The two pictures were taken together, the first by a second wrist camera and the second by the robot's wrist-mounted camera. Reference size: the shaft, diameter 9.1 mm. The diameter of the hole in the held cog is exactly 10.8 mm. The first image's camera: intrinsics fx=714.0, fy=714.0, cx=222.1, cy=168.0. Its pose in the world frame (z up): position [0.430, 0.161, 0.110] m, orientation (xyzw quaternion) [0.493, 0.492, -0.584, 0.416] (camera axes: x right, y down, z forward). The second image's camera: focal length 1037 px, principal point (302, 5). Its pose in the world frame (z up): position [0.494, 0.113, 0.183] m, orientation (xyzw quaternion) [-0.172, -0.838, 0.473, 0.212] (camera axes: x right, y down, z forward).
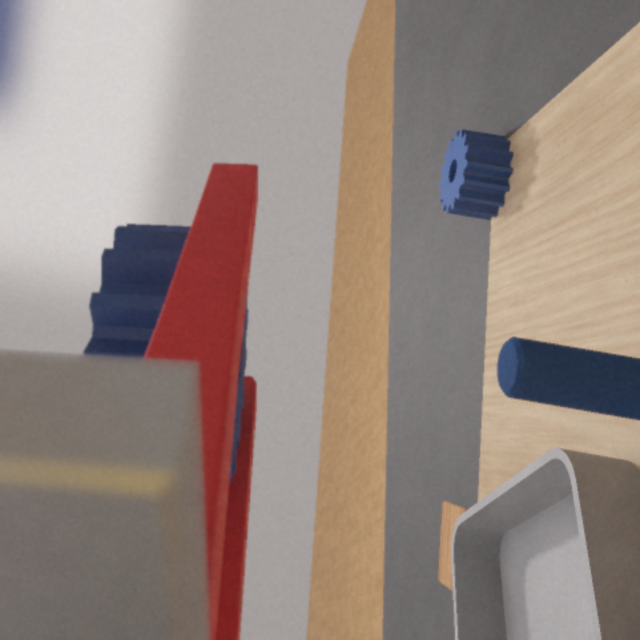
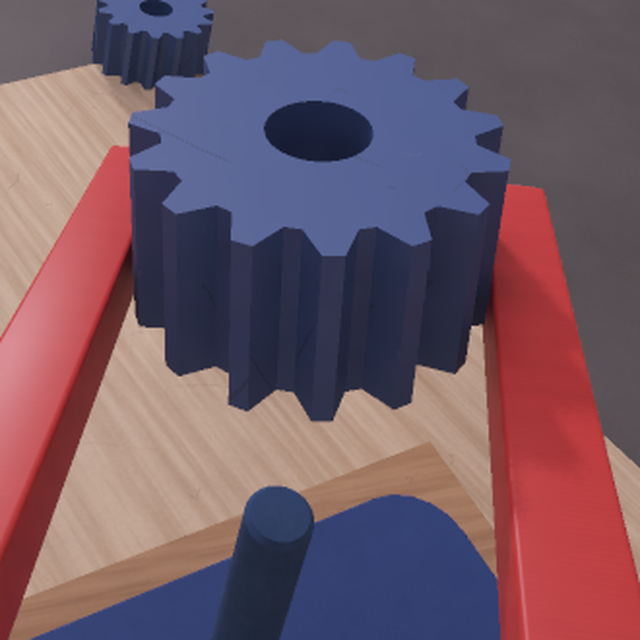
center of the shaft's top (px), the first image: (506, 366)
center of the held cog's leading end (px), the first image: (239, 350)
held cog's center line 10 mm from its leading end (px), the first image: (175, 346)
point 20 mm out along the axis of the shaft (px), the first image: (376, 343)
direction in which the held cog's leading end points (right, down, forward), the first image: [0.99, 0.03, -0.11]
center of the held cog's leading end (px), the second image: (309, 280)
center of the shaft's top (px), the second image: (280, 513)
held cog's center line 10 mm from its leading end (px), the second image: (314, 204)
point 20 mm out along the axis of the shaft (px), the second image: (311, 405)
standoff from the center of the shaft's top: 0.040 m
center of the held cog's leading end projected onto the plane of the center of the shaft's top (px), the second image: (246, 521)
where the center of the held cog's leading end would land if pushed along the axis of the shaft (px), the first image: (501, 395)

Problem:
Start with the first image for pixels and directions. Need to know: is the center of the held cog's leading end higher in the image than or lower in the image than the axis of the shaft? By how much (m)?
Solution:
0.004 m lower

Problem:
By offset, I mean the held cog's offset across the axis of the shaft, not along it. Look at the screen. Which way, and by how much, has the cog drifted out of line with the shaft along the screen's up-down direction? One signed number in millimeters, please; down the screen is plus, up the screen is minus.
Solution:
+4 mm

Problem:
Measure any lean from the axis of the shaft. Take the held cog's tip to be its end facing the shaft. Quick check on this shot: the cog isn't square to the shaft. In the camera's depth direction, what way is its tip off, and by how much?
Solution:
Toward the camera, 6°

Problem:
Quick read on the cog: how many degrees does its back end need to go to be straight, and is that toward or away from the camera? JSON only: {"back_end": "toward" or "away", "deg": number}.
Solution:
{"back_end": "toward", "deg": 6}

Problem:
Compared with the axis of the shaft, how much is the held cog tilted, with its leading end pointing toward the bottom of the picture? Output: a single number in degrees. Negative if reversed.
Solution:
-6

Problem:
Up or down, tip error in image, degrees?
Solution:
Up 6°

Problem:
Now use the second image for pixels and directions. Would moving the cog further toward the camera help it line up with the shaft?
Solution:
No
